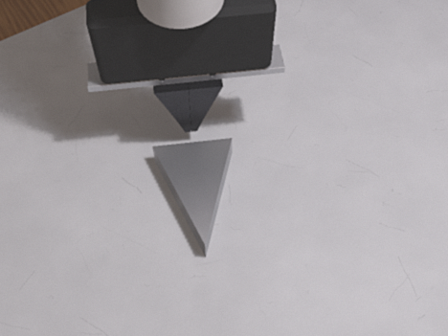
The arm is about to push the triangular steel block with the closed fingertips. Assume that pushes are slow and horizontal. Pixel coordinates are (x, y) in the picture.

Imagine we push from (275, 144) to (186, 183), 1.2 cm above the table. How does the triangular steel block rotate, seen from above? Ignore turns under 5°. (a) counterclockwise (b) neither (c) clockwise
a
